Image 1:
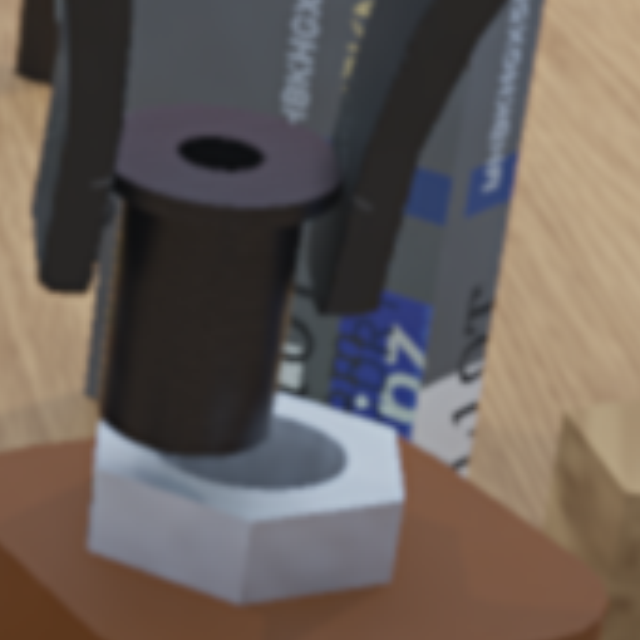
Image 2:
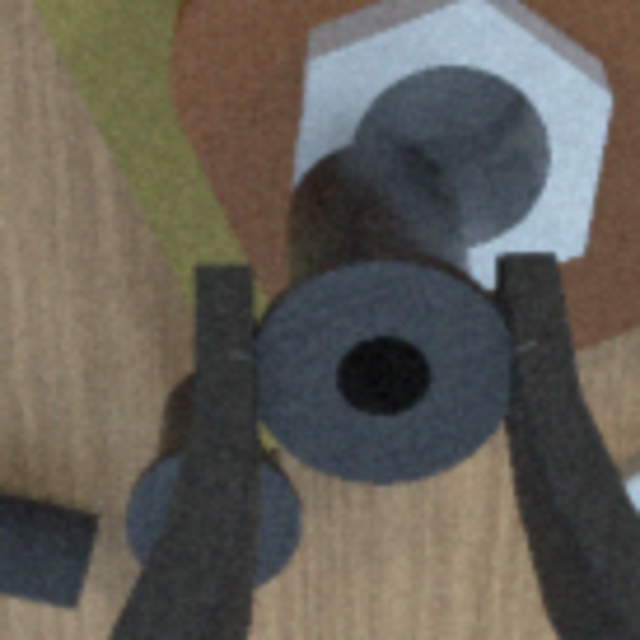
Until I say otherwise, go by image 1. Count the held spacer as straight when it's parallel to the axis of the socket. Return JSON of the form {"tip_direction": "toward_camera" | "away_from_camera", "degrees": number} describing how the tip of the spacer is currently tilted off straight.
{"tip_direction": "away_from_camera", "degrees": 4.8}
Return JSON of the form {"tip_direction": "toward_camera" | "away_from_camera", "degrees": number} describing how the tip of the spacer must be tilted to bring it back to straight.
{"tip_direction": "toward_camera", "degrees": 4.8}
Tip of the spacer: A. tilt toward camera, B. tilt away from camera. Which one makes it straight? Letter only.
A
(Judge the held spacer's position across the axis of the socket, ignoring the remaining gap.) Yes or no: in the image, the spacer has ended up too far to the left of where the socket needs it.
Yes
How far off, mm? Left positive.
5.9 mm
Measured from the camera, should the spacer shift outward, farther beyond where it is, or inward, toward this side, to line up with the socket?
Outward
